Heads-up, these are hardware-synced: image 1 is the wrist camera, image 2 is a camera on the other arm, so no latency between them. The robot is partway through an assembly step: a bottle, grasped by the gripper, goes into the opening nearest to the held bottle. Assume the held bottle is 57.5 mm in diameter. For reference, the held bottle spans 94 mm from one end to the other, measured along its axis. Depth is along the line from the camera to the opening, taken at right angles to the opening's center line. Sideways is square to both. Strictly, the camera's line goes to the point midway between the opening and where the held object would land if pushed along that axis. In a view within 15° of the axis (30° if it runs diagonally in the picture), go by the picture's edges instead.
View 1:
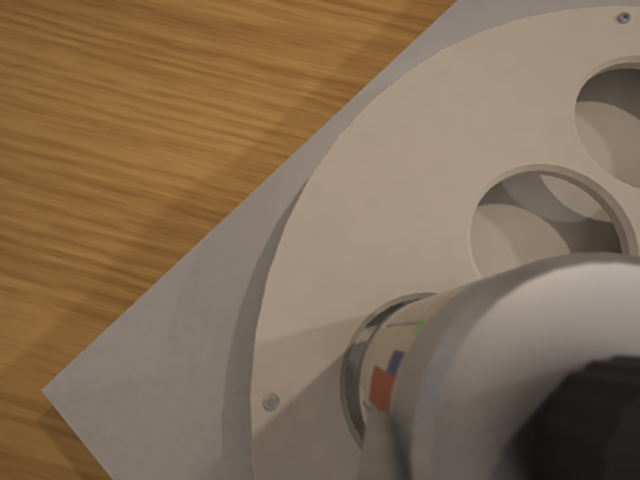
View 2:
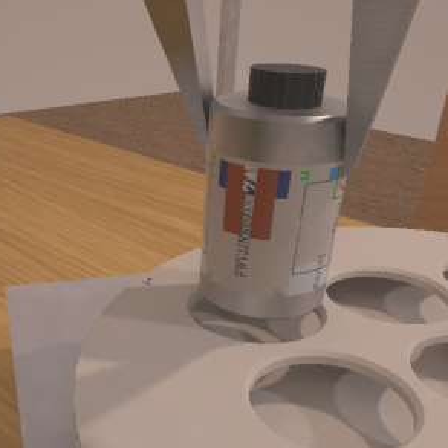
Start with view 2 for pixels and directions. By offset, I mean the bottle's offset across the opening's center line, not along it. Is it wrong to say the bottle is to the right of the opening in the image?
No
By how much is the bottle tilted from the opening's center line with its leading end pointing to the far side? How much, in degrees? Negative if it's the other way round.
0
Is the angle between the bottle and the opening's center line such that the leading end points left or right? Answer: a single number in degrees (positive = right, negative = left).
0
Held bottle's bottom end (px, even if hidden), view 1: (442, 386)
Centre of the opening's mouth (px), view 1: (433, 386)
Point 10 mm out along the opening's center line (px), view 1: (441, 390)
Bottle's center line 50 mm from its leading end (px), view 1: (517, 419)
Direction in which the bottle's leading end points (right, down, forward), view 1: [-0.01, 0.25, 0.97]
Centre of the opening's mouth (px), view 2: (256, 307)
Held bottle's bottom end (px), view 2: (260, 291)
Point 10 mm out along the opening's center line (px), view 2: (258, 288)
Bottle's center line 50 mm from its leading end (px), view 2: (273, 184)
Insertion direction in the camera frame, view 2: [-0.03, 0.84, 0.54]
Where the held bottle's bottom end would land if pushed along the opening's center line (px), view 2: (258, 307)
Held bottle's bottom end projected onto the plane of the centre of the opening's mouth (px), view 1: (435, 383)
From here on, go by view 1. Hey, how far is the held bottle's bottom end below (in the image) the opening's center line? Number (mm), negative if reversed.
-1.4
